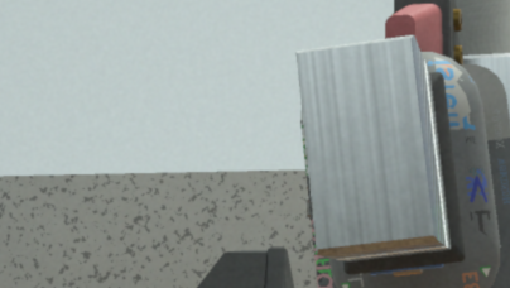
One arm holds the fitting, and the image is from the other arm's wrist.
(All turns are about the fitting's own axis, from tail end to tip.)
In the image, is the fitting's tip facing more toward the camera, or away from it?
toward
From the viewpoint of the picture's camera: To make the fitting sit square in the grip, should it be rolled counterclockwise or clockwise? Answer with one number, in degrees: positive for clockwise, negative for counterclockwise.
5
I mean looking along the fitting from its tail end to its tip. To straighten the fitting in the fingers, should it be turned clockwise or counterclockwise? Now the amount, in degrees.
counterclockwise, 5°
